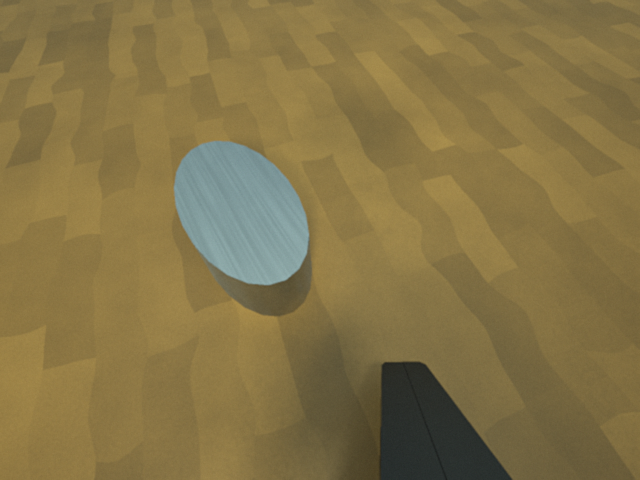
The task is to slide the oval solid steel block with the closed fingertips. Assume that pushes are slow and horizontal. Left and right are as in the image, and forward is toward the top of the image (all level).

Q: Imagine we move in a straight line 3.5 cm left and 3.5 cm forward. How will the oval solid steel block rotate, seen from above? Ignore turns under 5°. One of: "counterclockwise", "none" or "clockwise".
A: none
